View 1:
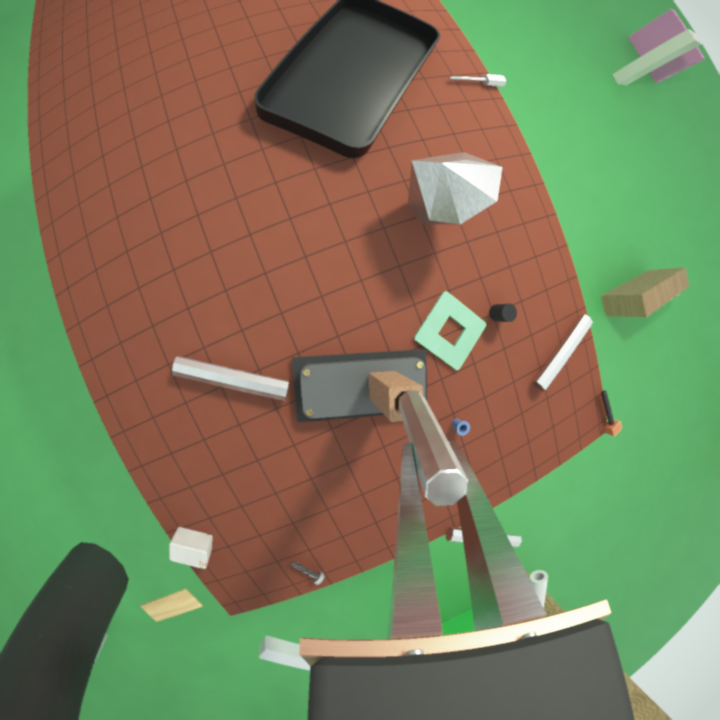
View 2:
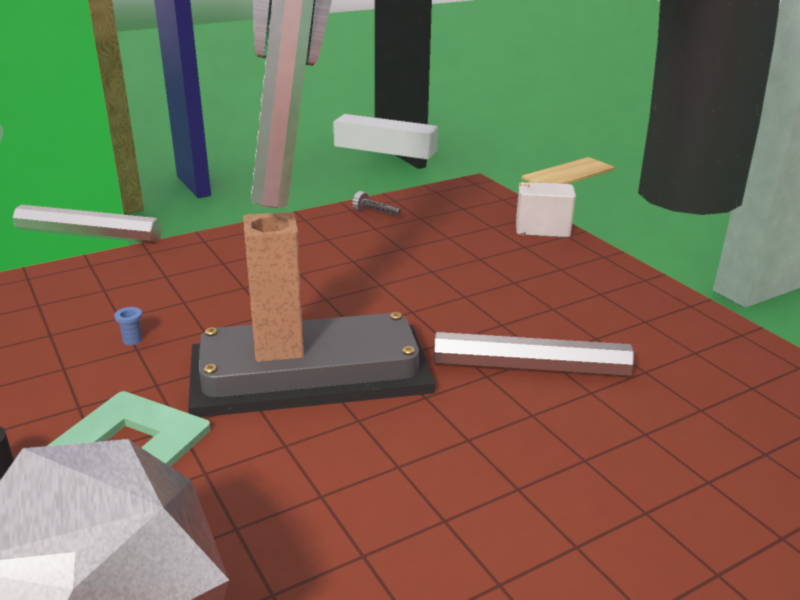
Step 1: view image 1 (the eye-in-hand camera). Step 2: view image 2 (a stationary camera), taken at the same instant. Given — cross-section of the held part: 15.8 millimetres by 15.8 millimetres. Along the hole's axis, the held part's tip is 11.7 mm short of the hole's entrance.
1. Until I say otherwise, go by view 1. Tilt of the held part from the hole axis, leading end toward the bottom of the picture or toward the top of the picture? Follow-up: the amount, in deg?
Up, 6°

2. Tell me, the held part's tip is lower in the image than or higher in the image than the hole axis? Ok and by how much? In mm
Higher, 3 mm

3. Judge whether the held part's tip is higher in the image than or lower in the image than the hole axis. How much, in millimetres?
Higher, 3 mm

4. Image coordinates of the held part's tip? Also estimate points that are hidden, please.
(411,402)

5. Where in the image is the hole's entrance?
(406,403)

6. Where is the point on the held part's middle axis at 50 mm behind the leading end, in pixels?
(425,435)

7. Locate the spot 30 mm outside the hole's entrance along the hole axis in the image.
(422,415)

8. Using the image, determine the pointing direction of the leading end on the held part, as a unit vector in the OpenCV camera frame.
[0.00, -0.21, 0.98]

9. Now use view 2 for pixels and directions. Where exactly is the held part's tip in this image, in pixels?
(269,202)

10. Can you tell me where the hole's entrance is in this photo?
(270,223)

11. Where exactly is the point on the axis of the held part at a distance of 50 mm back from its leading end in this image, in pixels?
(282,86)

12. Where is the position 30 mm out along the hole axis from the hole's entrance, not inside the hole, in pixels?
(265,159)

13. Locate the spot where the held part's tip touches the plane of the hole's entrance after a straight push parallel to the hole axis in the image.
(270,226)

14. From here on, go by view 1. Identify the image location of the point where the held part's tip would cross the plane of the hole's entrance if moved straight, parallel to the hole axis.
(406,398)

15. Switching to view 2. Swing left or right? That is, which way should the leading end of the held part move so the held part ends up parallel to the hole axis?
Right

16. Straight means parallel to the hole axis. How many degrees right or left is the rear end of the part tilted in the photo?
10° right.
